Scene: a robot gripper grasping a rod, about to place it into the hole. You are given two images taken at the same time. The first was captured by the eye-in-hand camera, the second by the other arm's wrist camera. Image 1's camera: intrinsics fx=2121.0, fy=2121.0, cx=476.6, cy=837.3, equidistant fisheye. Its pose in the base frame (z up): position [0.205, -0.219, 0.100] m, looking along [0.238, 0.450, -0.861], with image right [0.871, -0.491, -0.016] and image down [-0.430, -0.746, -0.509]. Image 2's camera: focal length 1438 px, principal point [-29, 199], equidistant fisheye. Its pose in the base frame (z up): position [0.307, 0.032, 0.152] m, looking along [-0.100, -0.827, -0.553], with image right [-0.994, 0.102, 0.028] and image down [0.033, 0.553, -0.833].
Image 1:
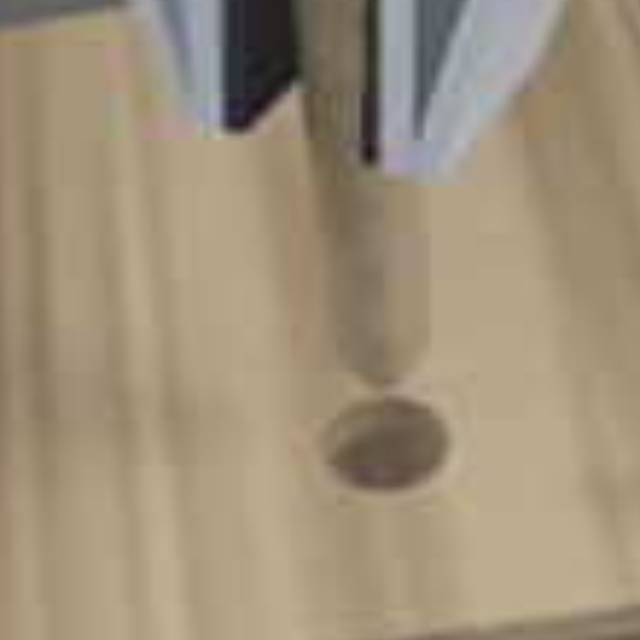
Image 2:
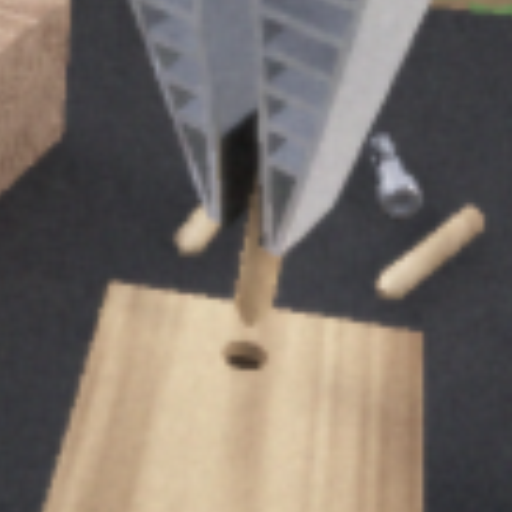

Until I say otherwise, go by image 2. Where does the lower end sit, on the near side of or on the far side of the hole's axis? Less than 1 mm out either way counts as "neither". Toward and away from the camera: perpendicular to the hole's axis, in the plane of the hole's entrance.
neither
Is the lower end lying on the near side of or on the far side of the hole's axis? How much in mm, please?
0.6 mm to the far side
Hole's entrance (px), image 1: [385, 442]
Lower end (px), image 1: [383, 378]
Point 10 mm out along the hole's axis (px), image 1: [377, 326]
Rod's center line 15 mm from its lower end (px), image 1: [368, 184]
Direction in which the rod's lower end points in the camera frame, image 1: [0.02, 0.51, 0.86]
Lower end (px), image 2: [249, 323]
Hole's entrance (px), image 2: [244, 355]
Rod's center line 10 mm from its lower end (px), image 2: [258, 273]
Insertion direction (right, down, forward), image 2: [-0.03, 0.83, 0.55]
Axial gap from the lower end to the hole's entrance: 6.3 mm
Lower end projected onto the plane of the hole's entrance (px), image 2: [244, 353]
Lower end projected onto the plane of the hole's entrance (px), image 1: [388, 449]
